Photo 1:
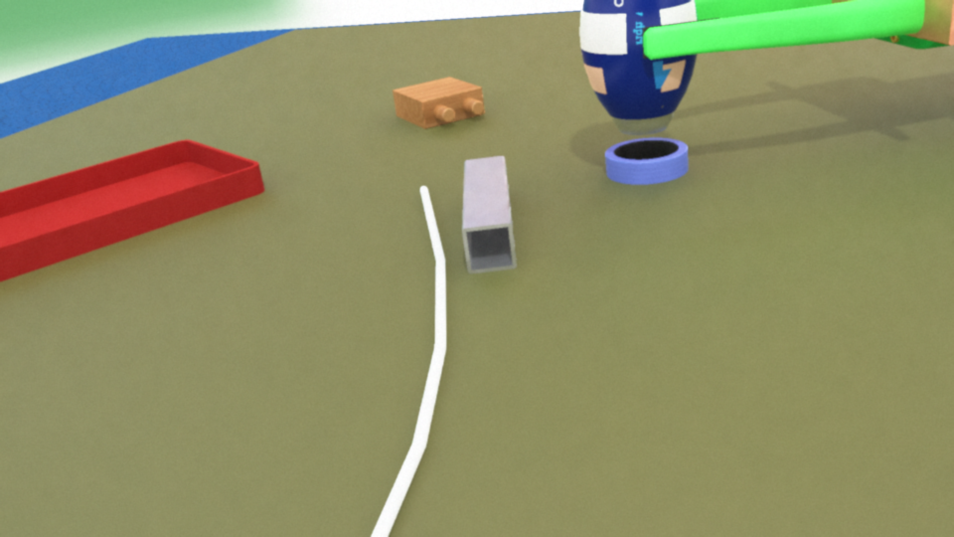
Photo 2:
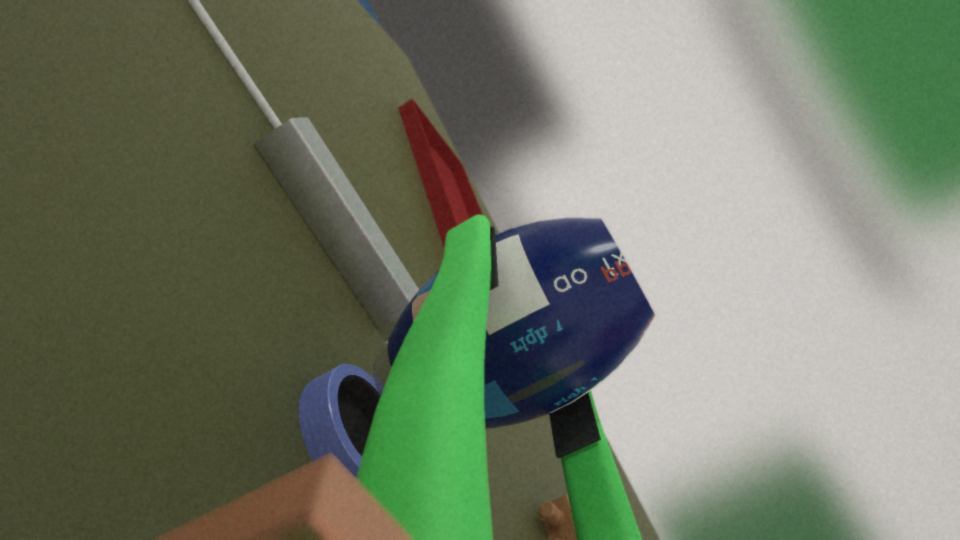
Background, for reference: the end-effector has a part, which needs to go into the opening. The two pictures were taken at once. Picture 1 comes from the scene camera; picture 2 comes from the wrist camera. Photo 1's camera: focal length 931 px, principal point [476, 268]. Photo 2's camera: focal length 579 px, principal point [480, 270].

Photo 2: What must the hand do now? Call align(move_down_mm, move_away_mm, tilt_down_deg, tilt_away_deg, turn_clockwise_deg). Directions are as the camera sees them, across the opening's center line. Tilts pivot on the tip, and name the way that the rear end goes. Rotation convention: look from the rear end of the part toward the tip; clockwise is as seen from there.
align(5.1, 0.2, 0, 0, 0)
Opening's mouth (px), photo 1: [646, 149]
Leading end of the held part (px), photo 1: [643, 128]
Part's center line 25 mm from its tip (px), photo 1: [640, 77]
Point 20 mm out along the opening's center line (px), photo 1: [643, 110]
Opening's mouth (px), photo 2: [369, 420]
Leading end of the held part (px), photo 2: [394, 389]
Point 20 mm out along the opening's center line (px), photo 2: [422, 393]
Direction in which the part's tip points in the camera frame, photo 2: [-0.86, 0.48, 0.20]
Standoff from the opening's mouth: 12.5 mm
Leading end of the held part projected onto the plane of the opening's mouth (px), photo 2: [362, 406]
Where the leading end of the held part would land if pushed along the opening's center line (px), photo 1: [644, 152]
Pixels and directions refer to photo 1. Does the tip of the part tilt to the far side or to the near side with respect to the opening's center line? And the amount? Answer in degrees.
0°
